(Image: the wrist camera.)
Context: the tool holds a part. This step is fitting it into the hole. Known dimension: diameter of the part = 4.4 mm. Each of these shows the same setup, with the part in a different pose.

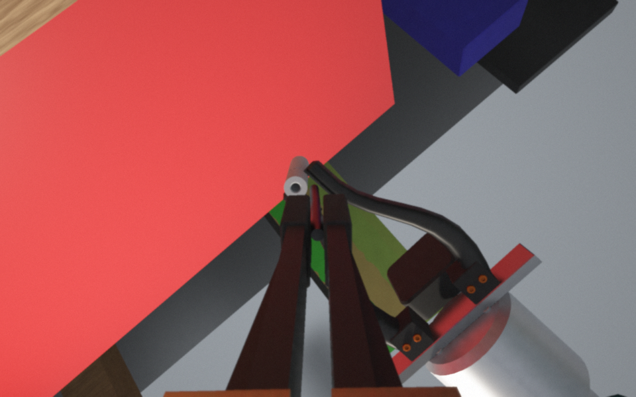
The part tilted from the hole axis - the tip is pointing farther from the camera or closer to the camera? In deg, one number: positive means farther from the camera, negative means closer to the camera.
1
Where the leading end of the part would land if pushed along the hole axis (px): [314, 188]
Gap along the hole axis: 1.4 mm

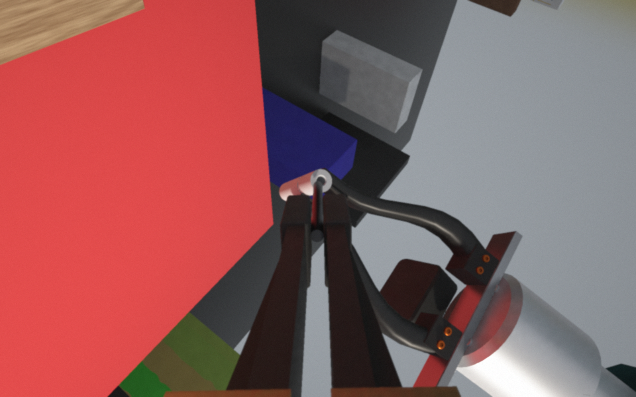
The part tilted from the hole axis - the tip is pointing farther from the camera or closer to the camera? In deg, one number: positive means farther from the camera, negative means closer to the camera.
29
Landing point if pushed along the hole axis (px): [315, 186]
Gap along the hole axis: 2.5 mm

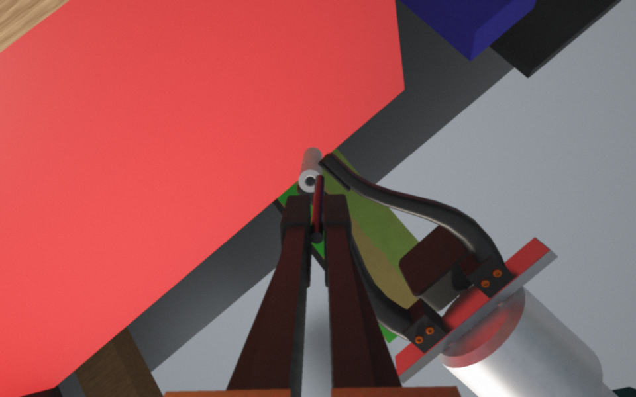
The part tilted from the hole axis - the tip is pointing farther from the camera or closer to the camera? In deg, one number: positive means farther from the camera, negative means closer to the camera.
-2
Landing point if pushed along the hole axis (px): [319, 178]
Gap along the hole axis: 1.6 mm

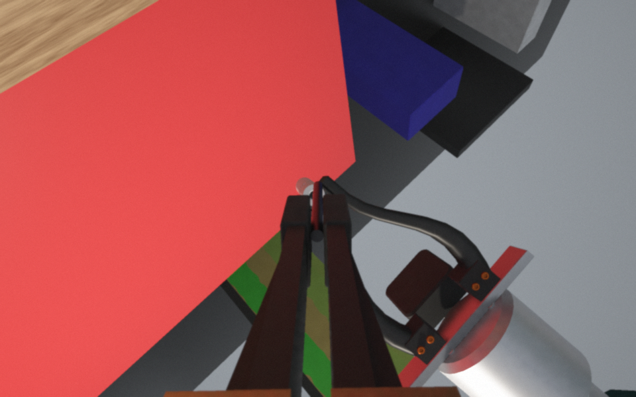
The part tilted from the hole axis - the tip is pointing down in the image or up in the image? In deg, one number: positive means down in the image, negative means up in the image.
-10
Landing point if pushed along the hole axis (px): [313, 182]
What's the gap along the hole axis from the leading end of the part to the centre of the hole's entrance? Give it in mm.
Hard to tell from nearly end-on: roughly 0 to 22 mm. A look from the side would help.

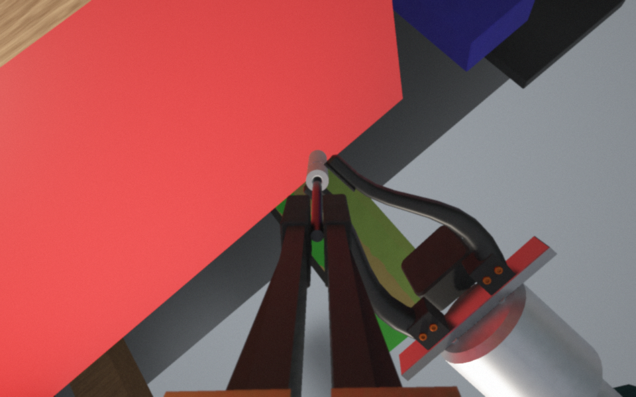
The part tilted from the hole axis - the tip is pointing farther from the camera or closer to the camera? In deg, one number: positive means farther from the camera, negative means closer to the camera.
0
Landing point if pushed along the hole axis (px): [317, 181]
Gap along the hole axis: 7.9 mm

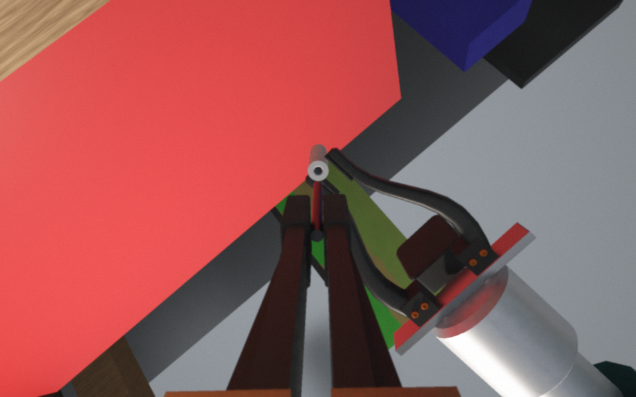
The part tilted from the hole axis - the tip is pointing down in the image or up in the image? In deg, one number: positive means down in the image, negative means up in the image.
0
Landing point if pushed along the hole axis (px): [318, 170]
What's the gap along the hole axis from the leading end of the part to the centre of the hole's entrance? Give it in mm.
Hard to tell from nearly end-on: roughly 11 to 34 mm. A look from the side would help.

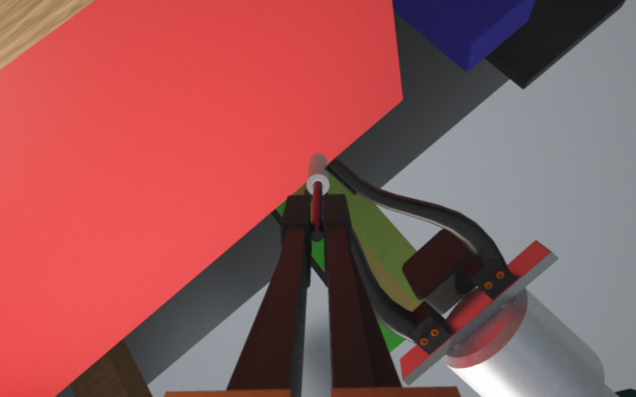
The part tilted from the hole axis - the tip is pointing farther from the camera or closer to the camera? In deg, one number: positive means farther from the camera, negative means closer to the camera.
0
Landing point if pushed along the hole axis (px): [317, 181]
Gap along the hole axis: 6.5 mm

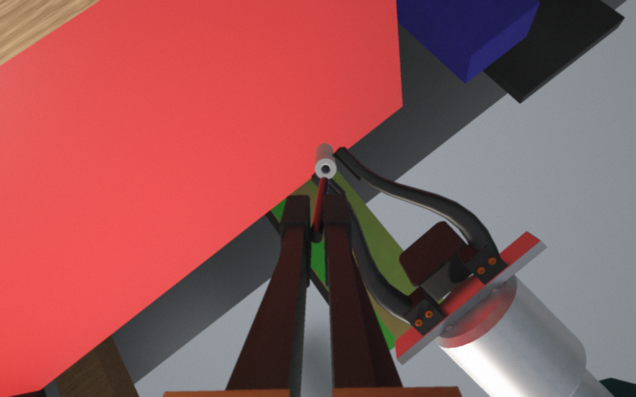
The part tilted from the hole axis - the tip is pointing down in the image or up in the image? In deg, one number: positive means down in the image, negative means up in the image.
-3
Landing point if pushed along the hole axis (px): [323, 170]
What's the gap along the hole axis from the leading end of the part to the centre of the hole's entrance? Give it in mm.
Hard to tell from nearly end-on: roughly 5 to 27 mm. A look from the side would help.
